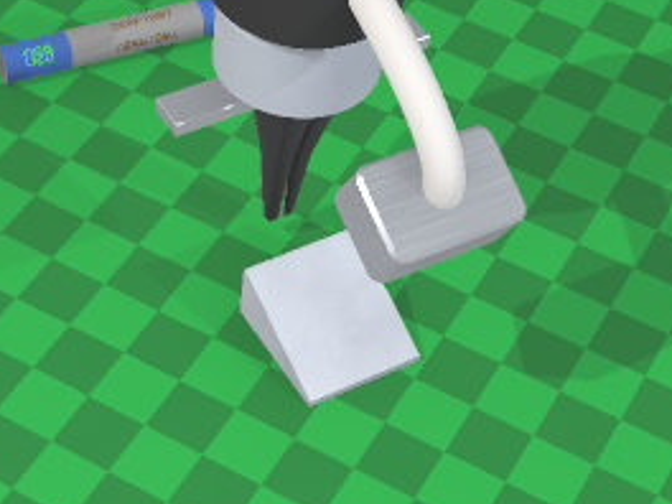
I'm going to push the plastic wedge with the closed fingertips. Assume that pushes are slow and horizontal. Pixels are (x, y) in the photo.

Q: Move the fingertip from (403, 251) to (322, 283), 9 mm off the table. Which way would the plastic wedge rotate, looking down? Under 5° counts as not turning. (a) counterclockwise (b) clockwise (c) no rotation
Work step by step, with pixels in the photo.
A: In the photo, it goes mostly left.
The center of mass is at (321, 309).
The push's line passes above the center of mass.
Pushing left, above the center of mass, turns it counterclockwise.
Answer: a
